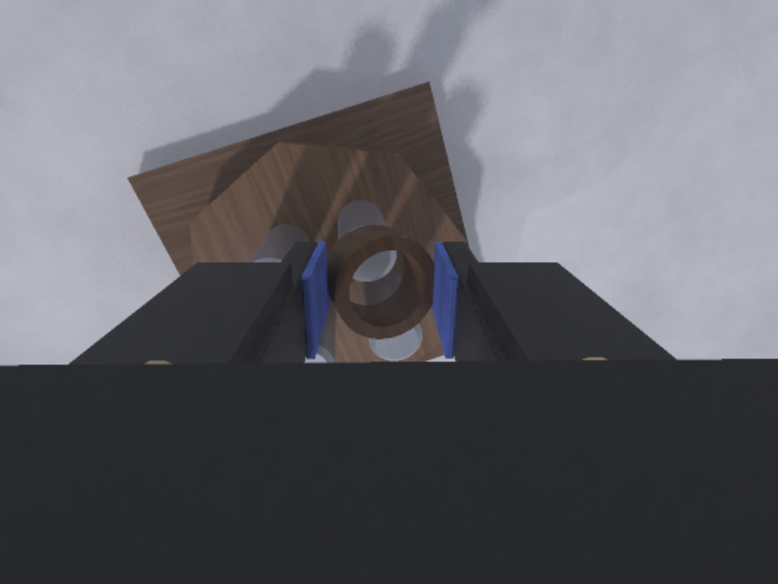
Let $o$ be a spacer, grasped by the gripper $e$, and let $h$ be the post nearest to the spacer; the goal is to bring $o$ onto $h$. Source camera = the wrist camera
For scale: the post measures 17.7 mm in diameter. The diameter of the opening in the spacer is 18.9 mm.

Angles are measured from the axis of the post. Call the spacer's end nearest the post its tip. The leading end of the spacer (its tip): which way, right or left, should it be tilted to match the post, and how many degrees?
Right, 13.3°
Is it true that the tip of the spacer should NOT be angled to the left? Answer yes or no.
yes
